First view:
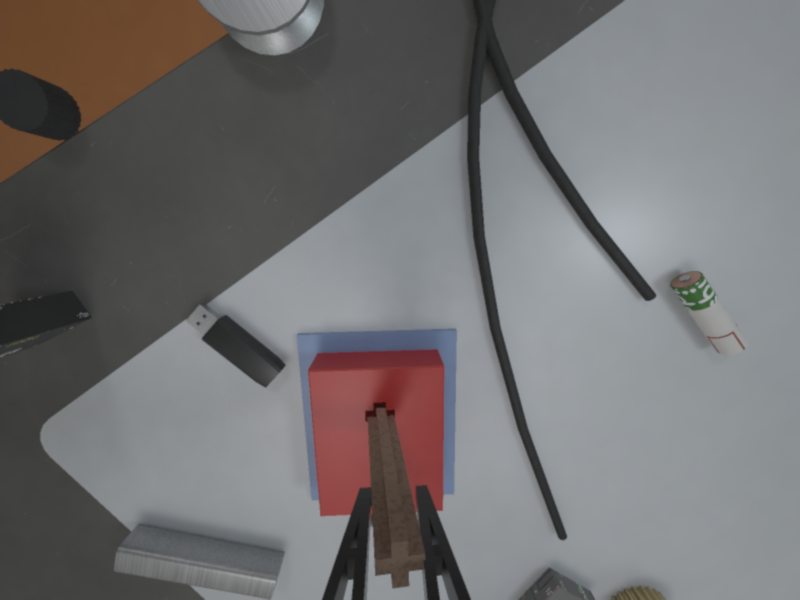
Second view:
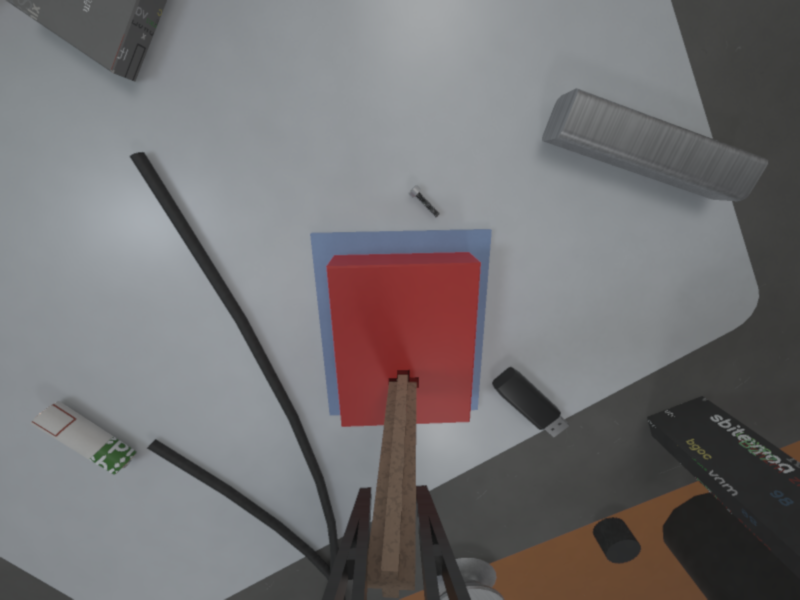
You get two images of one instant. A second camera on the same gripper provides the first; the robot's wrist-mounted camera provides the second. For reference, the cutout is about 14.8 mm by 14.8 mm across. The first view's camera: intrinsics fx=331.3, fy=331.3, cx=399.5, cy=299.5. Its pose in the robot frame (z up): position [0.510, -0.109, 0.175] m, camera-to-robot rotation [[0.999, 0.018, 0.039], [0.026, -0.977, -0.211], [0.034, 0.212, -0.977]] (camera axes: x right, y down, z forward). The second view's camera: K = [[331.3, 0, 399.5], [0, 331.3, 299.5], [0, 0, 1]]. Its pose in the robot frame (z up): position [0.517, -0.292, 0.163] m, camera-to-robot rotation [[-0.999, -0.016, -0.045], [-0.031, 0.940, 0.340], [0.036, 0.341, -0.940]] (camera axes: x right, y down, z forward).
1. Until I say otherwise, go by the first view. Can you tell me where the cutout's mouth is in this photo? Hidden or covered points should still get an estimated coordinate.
(379, 415)
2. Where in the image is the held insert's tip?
(381, 420)
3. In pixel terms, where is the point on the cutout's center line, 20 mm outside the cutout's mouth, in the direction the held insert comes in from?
(378, 441)
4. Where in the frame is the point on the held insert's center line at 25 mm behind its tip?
(384, 449)
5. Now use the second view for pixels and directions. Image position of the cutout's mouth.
(403, 383)
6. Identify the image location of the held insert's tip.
(402, 386)
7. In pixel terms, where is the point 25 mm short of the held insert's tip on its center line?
(400, 427)
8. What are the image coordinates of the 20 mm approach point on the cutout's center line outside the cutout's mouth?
(406, 410)
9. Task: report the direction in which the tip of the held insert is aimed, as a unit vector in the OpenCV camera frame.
[0.05, -0.43, 0.90]
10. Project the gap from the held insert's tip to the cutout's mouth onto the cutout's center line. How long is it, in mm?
3.3 mm
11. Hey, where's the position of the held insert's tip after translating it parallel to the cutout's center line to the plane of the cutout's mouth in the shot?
(402, 382)
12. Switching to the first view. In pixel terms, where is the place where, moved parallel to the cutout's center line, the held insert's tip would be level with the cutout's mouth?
(381, 417)
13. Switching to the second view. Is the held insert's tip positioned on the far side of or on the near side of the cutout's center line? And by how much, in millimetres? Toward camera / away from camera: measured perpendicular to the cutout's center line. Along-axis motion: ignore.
Near side, 0.7 mm
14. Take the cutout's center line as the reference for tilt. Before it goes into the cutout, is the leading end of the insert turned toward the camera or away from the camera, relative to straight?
toward
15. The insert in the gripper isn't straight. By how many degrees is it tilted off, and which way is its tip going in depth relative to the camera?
5°, tip toward the camera
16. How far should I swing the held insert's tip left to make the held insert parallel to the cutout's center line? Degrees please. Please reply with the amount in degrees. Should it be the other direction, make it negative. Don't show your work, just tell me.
5
